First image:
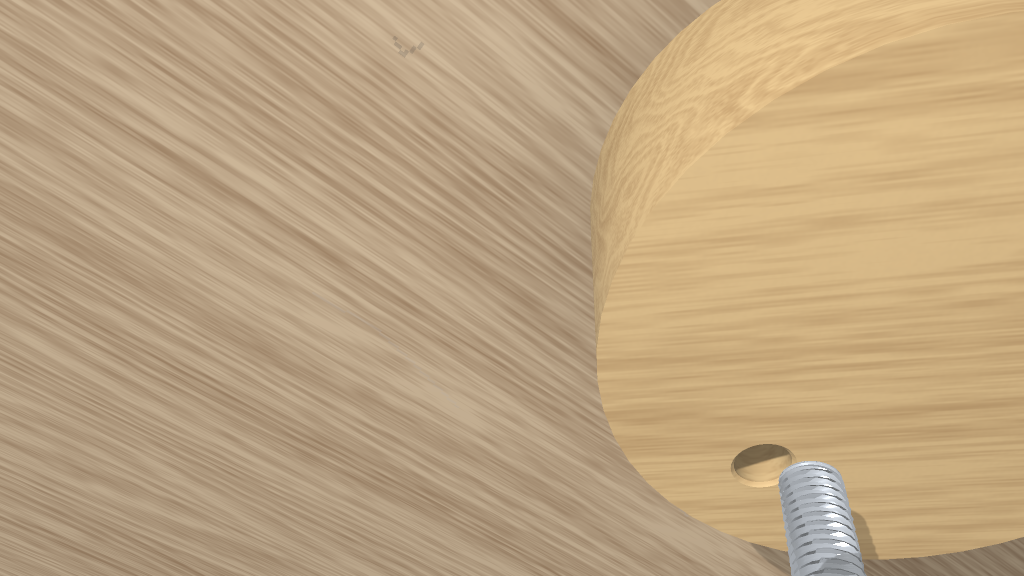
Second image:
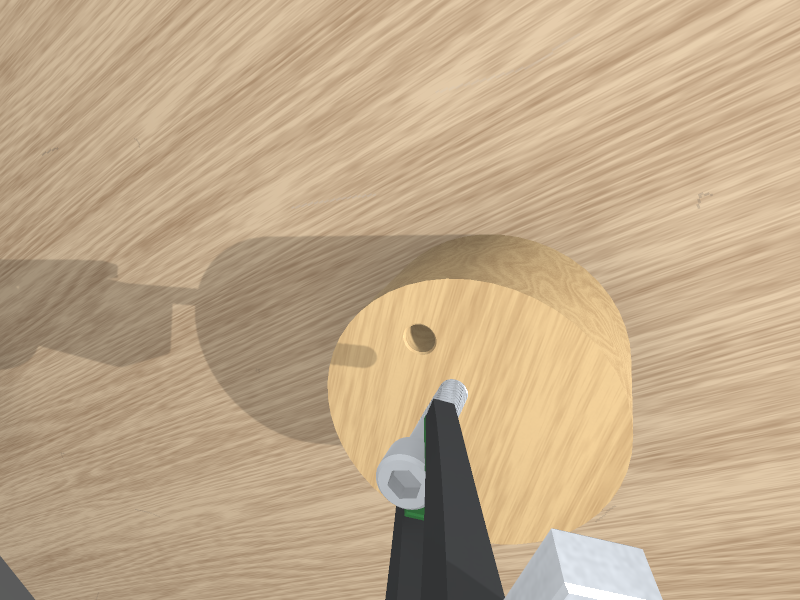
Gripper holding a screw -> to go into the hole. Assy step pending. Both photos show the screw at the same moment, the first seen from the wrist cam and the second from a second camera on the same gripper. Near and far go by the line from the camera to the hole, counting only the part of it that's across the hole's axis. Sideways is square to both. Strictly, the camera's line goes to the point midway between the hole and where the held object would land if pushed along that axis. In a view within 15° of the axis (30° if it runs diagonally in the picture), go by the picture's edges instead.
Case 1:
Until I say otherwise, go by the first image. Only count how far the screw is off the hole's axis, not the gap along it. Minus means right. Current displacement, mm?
-5.5 mm
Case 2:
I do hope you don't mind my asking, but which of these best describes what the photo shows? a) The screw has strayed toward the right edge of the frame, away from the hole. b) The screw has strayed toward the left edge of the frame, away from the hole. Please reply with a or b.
a
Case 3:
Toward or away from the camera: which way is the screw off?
Toward the camera
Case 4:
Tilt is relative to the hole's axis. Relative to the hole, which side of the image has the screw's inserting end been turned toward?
Right
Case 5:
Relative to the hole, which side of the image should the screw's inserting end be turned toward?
Left
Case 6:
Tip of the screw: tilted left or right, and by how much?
Right by 7°
